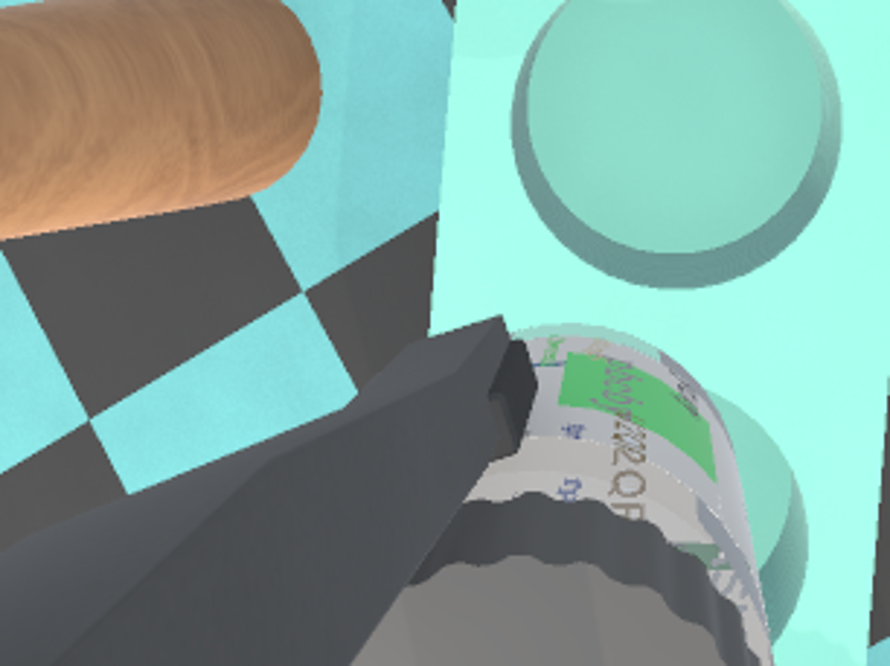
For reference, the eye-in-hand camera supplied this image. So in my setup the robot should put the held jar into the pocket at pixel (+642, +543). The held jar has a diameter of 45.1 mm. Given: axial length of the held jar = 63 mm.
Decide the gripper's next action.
Move the held jar 11.5 mm right and 24.3 mm away from the camera. Then guide it straight in.

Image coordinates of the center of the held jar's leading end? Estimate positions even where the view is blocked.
(568,488)

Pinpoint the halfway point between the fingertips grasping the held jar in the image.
(543,607)

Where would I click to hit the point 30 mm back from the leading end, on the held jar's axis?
(551,606)

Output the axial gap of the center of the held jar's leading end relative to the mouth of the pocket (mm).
38.2 mm
